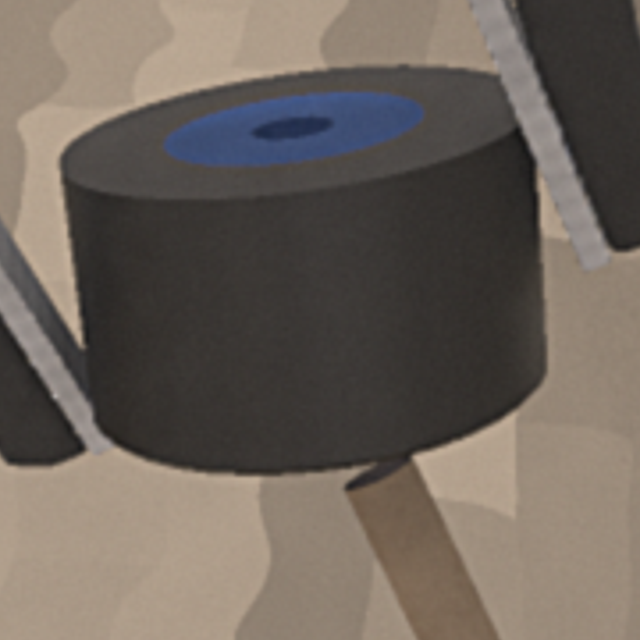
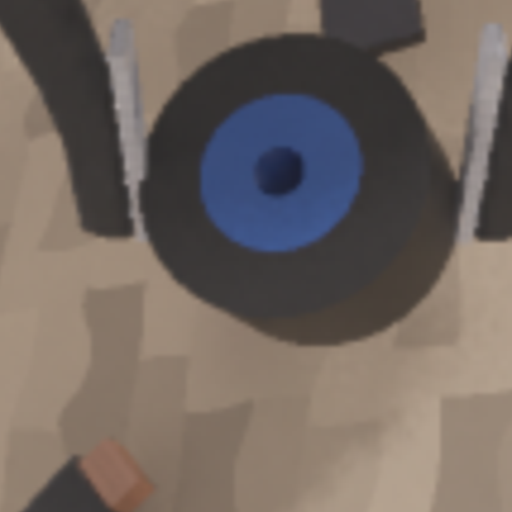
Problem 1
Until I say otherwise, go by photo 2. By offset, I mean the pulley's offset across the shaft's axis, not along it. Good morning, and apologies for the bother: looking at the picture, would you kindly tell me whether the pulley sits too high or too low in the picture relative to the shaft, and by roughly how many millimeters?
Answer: Too low, by 1.3 mm
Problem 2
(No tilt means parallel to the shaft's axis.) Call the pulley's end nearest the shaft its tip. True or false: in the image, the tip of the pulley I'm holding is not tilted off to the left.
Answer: True
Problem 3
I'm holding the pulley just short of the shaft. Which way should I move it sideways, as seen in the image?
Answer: Left.
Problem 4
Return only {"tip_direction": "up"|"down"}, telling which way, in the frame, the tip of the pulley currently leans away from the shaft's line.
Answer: {"tip_direction": "down"}
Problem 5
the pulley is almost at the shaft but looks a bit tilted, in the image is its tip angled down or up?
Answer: its tip is angled down.
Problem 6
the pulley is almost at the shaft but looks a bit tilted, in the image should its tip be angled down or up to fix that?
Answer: its tip should be angled up.
